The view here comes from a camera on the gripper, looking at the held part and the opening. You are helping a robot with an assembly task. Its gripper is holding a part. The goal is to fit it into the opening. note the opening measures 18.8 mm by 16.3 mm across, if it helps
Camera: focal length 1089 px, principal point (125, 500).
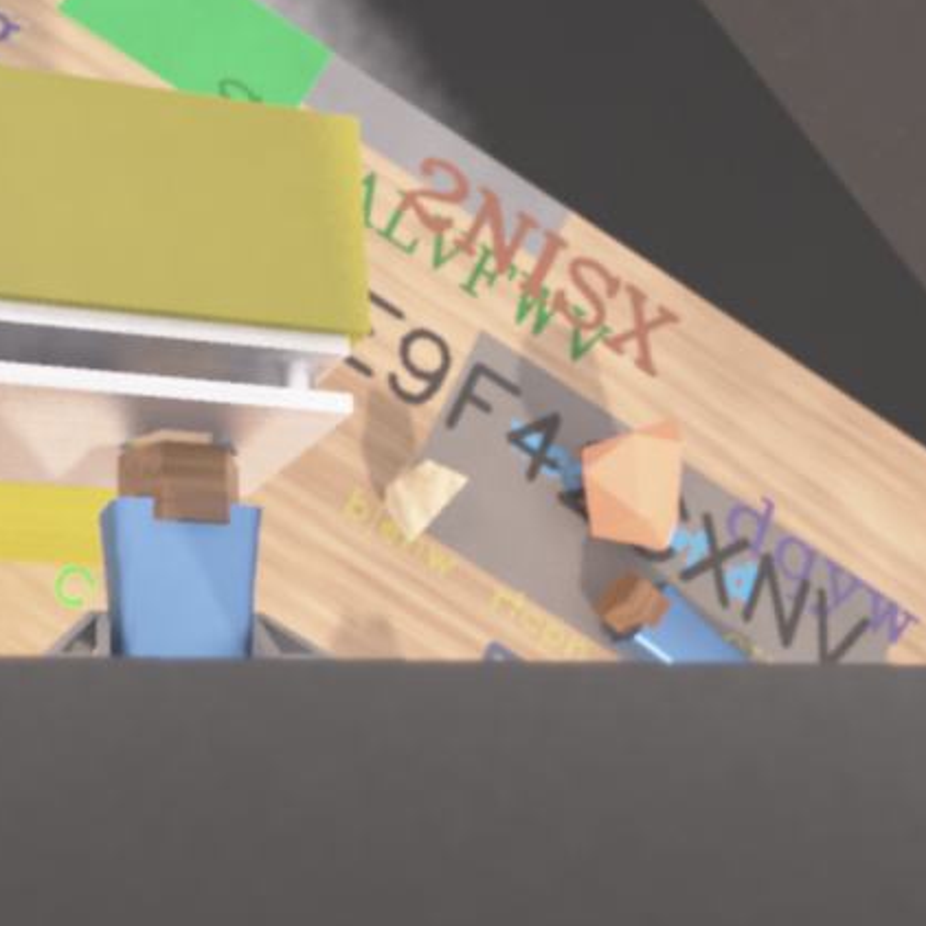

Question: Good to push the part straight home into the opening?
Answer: Yes. It's lined up and straight, so push it straight in.
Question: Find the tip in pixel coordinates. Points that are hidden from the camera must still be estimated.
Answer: (178, 458)
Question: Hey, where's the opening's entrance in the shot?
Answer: (178, 450)
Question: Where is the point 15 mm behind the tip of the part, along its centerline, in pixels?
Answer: (179, 557)
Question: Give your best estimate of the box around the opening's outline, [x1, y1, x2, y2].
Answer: [118, 430, 237, 467]
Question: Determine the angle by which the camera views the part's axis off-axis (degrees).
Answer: 72
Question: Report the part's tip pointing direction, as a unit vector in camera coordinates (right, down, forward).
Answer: [0.01, -0.96, 0.27]
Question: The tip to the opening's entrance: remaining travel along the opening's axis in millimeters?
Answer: 1.3 mm
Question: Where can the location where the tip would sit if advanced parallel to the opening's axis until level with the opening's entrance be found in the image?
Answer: (178, 449)
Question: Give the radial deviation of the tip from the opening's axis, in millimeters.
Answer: 0.0
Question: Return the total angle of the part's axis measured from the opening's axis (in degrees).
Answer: 0
